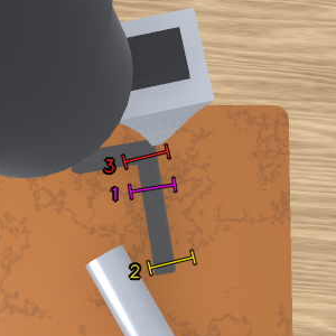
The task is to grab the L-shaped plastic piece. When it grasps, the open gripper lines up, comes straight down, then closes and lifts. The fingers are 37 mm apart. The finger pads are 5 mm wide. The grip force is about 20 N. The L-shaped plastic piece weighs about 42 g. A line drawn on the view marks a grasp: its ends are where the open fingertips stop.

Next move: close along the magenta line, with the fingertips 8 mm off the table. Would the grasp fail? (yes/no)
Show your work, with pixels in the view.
Open fingertips: (130, 191) and (174, 184)
Way in: clear.
The fingers overlap it by 12 mm from their tips.
Width at the pads: 14 mm
Once gripped, the pads press on it head-on.
Weight: about 42 g
Center of mass: (138, 190), 12 mm horizontally from the middle of where it's gripped
The pads can hold that.
Answer: no
